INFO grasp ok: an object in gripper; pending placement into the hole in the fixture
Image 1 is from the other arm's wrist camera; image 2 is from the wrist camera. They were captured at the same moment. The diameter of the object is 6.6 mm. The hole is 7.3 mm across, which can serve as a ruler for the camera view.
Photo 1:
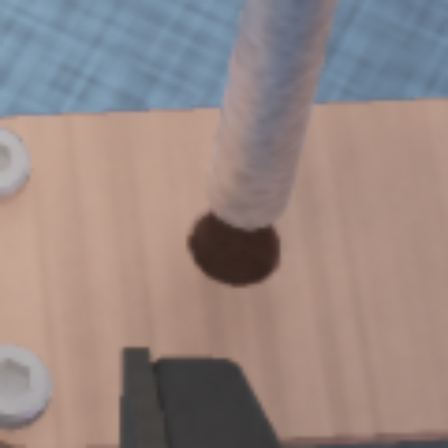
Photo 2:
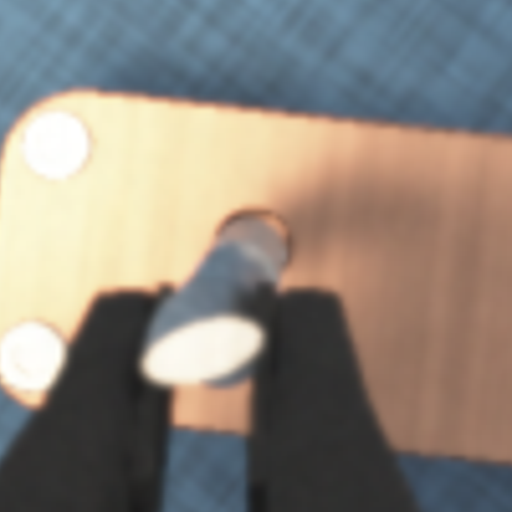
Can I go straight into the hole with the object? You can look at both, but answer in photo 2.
Yes. It's lined up and straight, so slide it straight in.
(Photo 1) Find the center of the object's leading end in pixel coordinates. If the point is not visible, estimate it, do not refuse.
(246,196)
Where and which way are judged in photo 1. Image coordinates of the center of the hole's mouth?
(235,243)
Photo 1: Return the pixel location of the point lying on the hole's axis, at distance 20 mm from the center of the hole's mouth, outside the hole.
(264,115)
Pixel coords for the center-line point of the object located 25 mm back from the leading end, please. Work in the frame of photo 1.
(284,23)
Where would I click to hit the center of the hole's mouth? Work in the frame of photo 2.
(252,248)
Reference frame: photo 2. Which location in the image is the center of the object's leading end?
(250,253)
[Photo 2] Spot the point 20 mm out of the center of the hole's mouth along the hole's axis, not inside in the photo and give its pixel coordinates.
(244,264)
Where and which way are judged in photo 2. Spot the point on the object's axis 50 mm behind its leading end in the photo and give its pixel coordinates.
(224,306)
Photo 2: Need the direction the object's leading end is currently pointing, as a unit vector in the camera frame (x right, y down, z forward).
[0.00, 0.06, 1.00]
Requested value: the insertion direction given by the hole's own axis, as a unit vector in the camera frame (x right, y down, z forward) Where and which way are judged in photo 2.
[0.00, 0.06, 1.00]
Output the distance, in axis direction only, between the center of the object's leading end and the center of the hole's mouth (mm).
7.6 mm
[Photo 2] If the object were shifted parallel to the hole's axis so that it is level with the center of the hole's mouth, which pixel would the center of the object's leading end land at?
(252,248)
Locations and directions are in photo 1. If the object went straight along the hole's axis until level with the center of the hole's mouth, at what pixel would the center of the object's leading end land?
(236,242)
